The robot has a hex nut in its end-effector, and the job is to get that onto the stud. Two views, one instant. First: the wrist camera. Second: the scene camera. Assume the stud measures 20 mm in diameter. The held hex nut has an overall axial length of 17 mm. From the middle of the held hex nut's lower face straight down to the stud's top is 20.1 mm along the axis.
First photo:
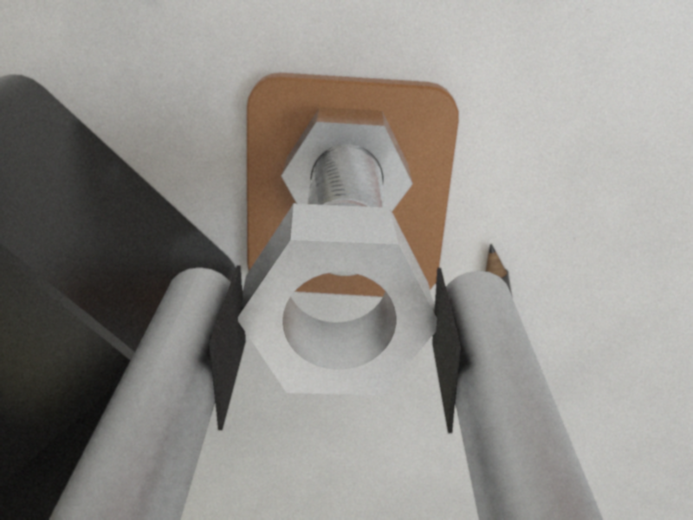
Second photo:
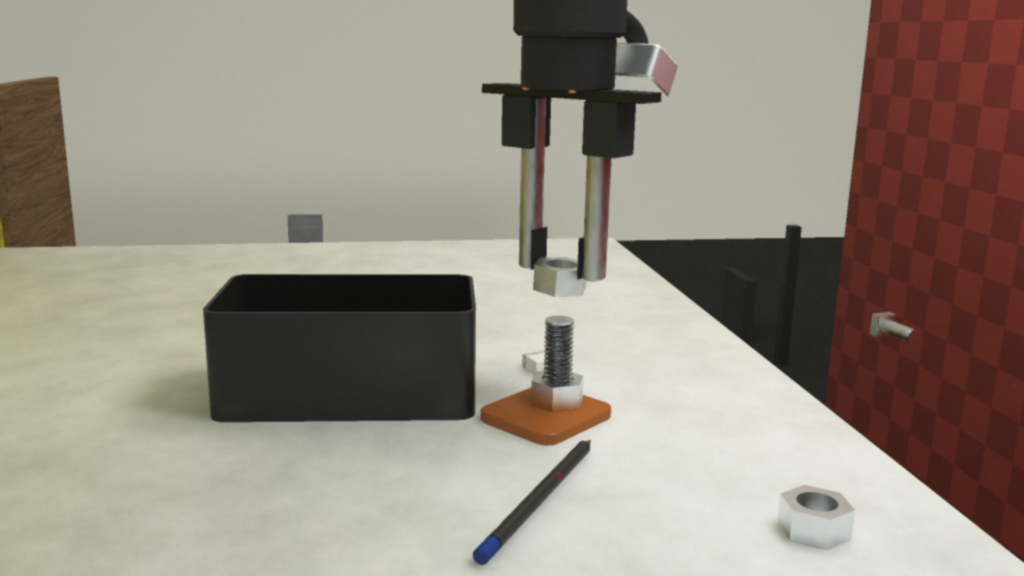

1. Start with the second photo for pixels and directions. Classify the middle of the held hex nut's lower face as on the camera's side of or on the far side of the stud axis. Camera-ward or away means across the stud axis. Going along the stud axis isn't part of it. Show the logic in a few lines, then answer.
The second photo: leading end at [559, 289], stud at [559, 319]
The first photo: leading end at [337, 278], stud at [344, 239]
Let g be the gap along the axis, d the offset away from the second photo's camera, and s the offset to the right in the second photo
s ≈ -0.7 mm
In the second photo it looks 19.5 mm out along the axis: 0.96 g + 0.29 d = 19.5
In the first photo it looks 8.0 mm out along the axis: 0.42 g - 0.72 d - 0.55 s = 8.0
Solving: g = 20.0 mm, d = 1.1 mm
=> Far side
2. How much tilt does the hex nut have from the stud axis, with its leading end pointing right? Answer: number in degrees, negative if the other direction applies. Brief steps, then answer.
Leading end at [559, 289]
10 mm back along its center line: [560, 274]
If it were straight, that would be at [560, 274]
The difference has a component of 0.6 px right
At about 1.56 px/mm, that's 0.6 / 1.56 = 0.4 mm
Its rear end leans asin(0.4 / 10) = 2° that way, so its leading end points left
=> -2
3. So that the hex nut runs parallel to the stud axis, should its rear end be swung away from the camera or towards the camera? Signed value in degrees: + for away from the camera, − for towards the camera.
2
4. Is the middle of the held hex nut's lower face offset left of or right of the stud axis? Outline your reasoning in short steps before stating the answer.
Leading end at [559, 289], stud at [559, 319]
Gap along the axis ≈ 20.1 mm
Pushed straight on, it lands at [558, 318]
Its miss has a component of 1.1 px left
Scale that way ≈ 1.54 px/mm
Offset = 1.1 / 1.54 = 0.7 mm
=> Left
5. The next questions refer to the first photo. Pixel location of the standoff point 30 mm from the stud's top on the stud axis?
[342, 304]
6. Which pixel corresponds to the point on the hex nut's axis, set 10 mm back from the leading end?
[338, 303]
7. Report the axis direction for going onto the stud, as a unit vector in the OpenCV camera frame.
[0.02, -0.44, 0.90]
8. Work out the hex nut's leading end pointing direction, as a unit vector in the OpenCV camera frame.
[-0.03, -0.44, 0.90]
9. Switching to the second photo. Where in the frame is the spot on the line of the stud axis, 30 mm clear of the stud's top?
[561, 274]
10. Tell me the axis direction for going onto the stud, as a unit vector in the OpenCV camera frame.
[-0.02, 0.97, 0.26]
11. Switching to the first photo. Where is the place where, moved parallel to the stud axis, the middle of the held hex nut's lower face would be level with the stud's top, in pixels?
[339, 237]
